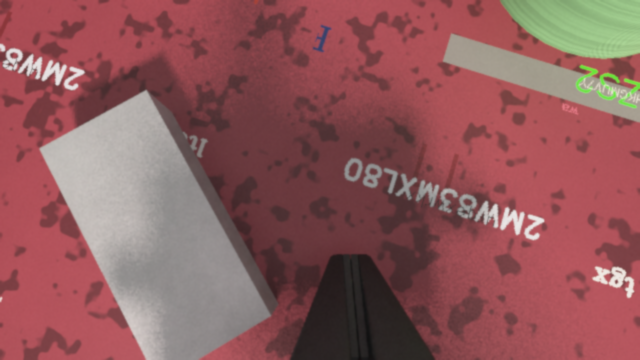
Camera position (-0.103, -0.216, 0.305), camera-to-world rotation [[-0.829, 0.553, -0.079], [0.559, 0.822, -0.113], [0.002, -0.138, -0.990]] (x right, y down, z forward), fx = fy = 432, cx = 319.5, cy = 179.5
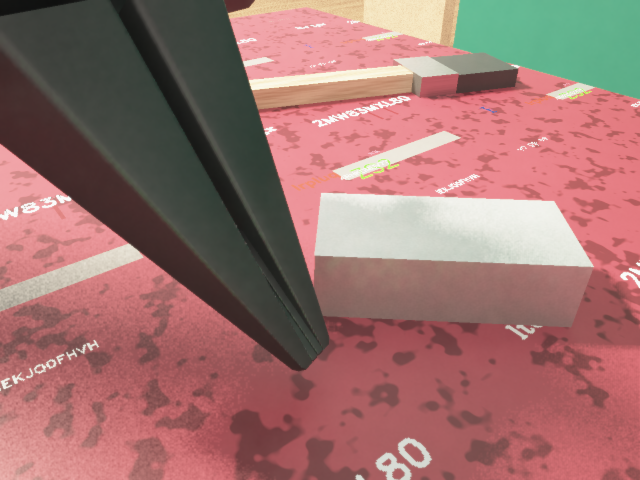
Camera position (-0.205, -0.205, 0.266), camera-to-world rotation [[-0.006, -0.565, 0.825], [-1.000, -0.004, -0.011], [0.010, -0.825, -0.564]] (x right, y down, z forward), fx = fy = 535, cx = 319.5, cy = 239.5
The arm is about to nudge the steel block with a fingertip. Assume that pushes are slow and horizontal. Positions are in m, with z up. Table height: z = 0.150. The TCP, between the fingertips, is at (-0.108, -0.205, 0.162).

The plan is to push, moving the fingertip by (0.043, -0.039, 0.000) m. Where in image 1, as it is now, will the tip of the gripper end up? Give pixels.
(174, 232)

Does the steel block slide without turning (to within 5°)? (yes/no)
no

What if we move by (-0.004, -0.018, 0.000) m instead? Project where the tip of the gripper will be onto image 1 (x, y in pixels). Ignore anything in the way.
(327, 204)

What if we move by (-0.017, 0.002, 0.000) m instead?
(395, 234)
